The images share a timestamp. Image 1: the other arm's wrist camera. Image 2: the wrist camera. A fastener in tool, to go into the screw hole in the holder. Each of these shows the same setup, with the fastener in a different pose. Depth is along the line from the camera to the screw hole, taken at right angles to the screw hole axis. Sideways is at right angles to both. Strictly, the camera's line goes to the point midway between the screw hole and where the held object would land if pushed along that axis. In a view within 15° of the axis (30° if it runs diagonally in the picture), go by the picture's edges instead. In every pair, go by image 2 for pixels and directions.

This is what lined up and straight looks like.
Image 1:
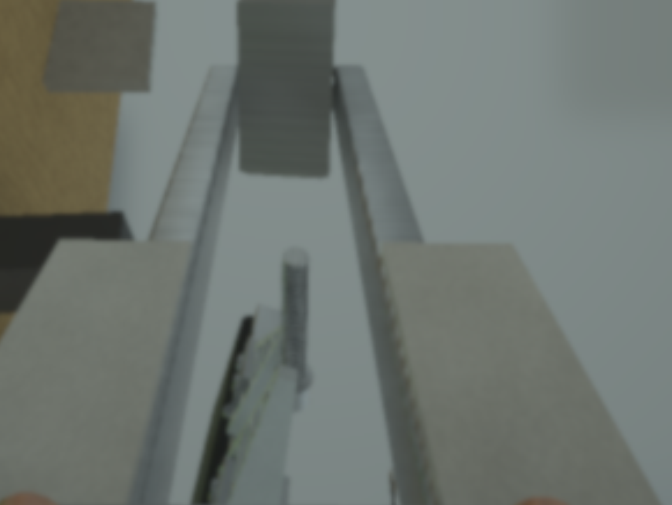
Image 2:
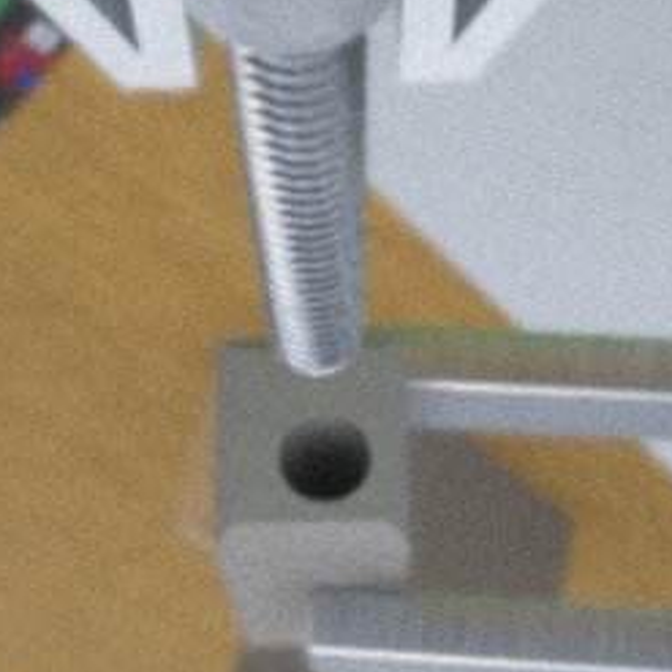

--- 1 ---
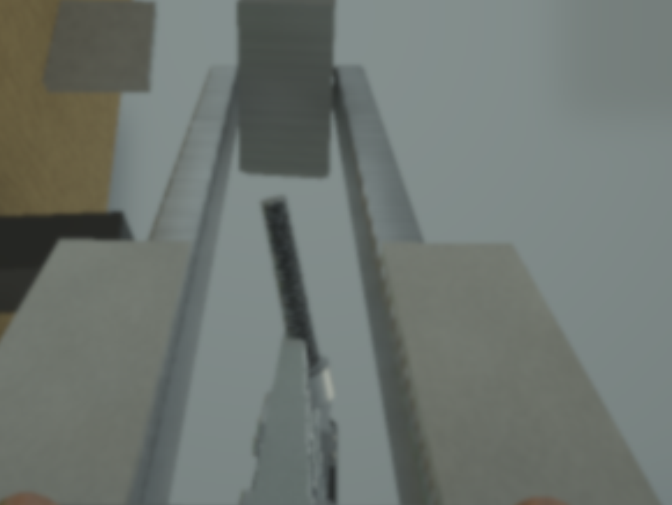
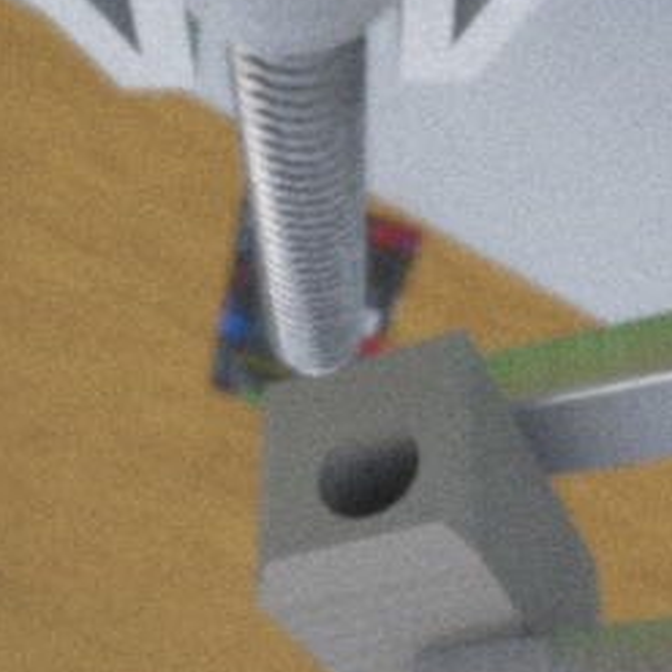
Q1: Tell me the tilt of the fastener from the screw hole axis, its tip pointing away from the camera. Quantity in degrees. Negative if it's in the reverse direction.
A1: +25
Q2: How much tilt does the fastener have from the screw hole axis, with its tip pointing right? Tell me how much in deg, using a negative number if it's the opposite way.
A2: -13
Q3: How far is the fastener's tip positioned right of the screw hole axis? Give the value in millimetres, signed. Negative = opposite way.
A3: +3.3
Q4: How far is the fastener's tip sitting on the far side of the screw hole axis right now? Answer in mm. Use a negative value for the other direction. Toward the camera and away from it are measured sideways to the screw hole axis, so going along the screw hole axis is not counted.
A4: +5.7
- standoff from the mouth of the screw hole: 11.0 mm

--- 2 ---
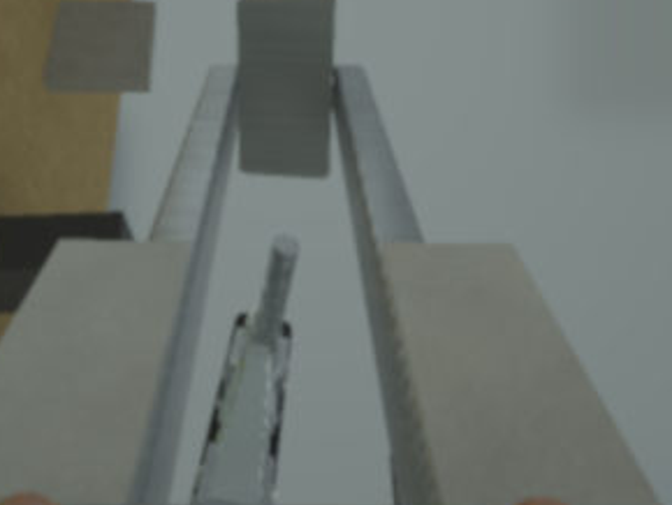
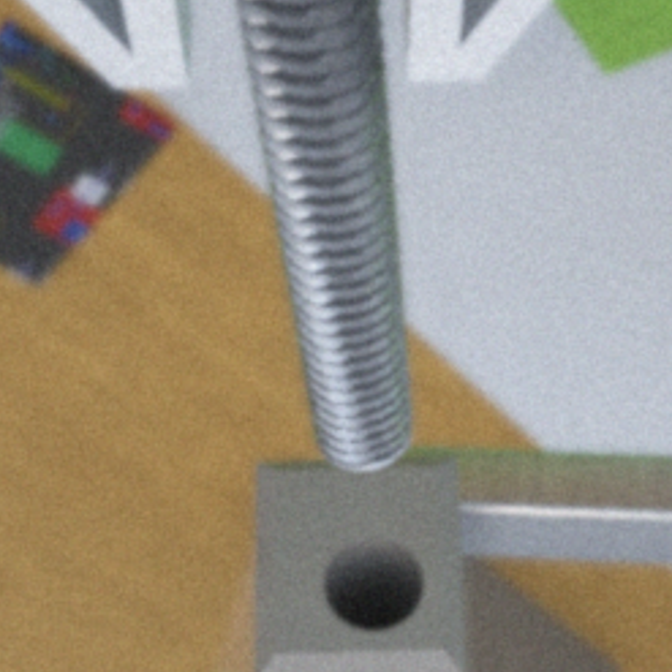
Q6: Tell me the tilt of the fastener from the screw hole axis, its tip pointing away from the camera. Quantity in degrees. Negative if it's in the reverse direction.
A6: -10
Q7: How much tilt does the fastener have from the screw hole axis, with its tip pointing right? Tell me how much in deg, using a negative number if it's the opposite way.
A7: +2
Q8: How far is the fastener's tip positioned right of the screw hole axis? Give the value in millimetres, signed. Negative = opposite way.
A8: 0.0
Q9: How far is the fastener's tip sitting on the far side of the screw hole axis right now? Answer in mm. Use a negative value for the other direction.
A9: +2.7
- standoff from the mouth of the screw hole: 25.7 mm

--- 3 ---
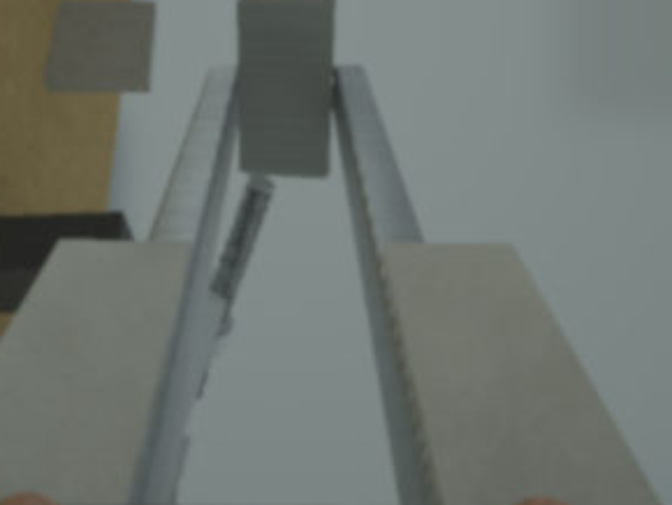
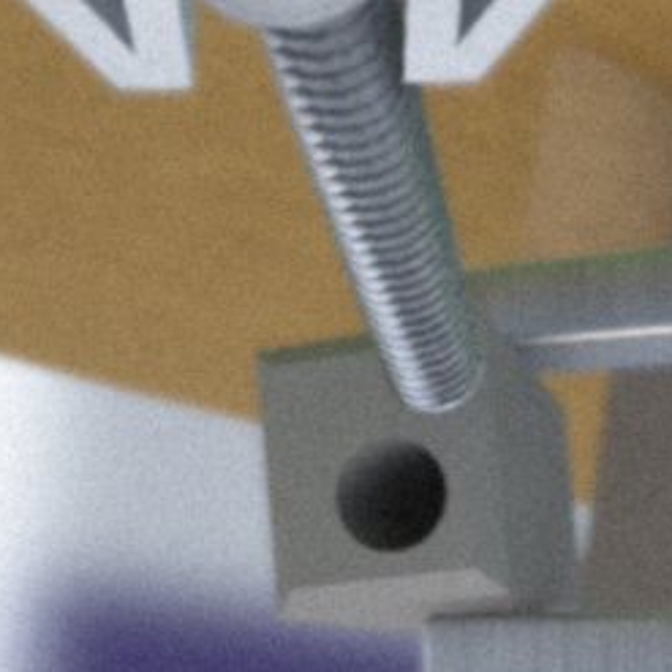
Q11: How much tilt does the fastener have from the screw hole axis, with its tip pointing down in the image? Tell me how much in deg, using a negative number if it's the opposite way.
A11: +18
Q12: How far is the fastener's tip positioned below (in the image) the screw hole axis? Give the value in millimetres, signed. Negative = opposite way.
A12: -10.3
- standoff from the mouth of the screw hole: 2.7 mm

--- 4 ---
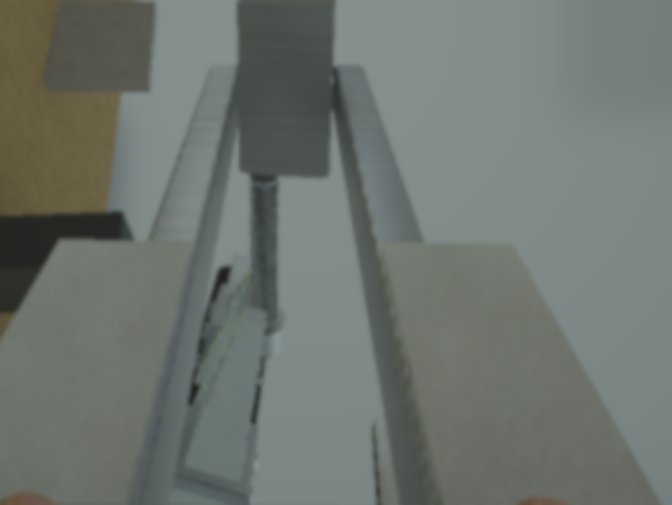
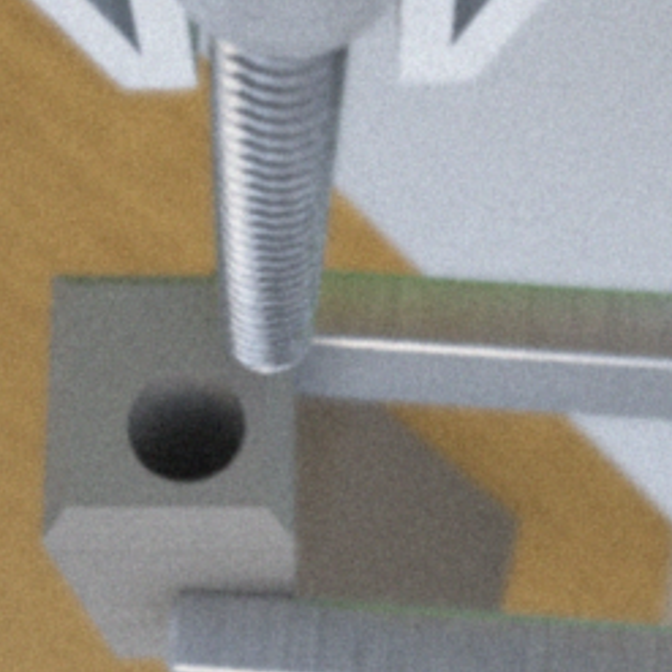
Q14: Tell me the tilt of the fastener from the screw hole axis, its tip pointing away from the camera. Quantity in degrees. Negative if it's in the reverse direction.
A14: +1
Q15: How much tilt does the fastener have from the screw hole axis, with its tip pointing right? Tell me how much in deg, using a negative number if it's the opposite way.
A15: -3
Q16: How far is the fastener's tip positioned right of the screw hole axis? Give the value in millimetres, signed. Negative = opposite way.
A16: +7.4
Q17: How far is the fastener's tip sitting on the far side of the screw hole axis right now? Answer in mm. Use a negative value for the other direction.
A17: +7.4
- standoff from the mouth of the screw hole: 0.3 mm

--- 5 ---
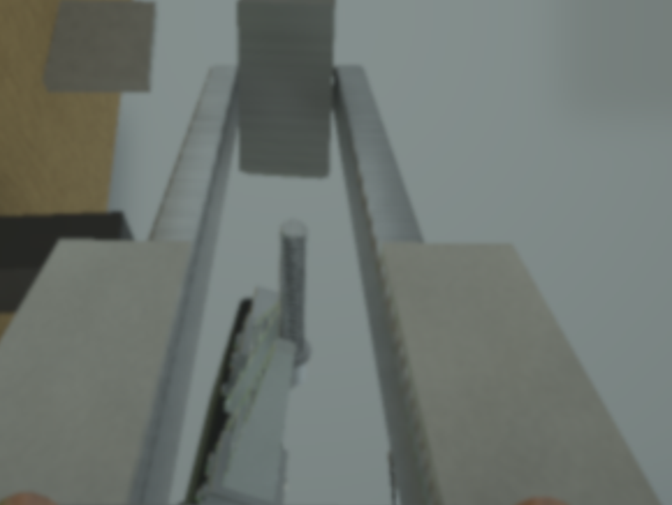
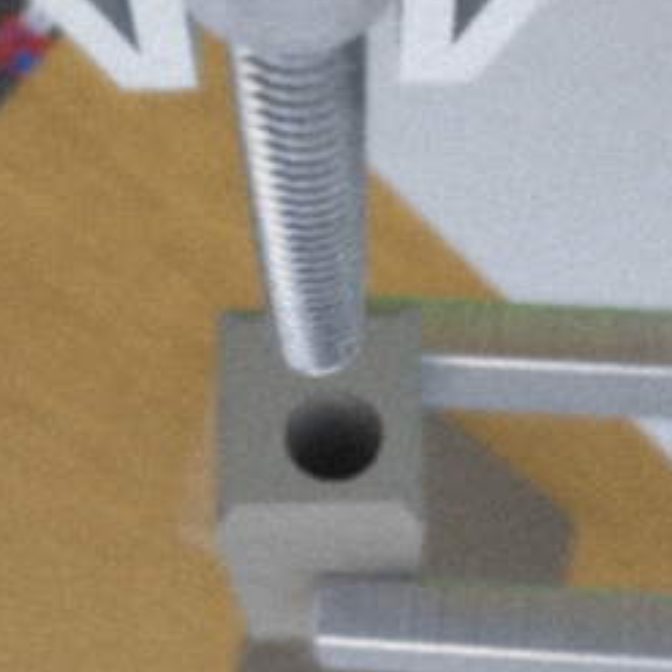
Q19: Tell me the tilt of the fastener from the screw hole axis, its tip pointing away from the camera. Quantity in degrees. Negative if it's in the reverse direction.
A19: 0
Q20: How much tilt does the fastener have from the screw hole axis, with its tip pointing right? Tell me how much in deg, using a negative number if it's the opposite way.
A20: 0
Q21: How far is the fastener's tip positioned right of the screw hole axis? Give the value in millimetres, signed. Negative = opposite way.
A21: -1.0
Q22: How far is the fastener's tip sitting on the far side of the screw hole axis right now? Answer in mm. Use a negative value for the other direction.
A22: +0.9
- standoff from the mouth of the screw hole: 20.8 mm
